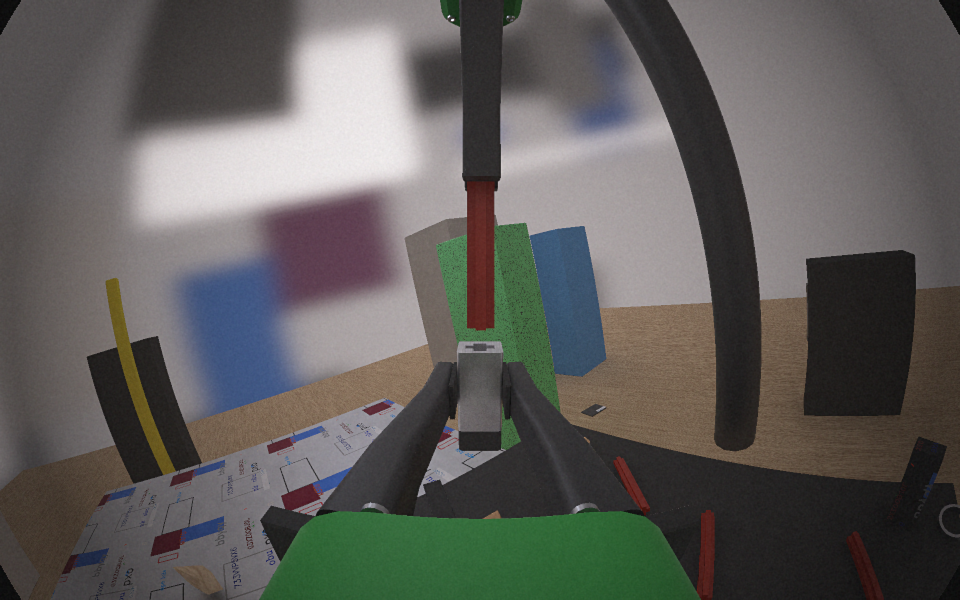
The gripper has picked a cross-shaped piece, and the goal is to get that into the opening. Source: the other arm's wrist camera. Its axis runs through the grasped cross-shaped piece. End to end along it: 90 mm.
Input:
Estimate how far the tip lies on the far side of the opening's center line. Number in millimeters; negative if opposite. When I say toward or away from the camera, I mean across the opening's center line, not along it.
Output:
0
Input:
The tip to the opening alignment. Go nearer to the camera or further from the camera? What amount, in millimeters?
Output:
0 mm
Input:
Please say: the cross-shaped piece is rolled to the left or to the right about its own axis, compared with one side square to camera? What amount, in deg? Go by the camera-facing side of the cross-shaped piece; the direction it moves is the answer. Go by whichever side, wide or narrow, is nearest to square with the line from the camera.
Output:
0 degrees
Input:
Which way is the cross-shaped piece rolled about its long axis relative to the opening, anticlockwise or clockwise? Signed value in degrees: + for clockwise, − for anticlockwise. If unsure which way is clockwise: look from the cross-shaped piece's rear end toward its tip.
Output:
0
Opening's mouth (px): [480, 346]
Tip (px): [480, 327]
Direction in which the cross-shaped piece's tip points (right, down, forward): [0.00, 0.99, 0.13]
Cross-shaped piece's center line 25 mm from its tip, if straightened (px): [480, 269]
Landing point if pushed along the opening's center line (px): [480, 346]
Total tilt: 0 degrees
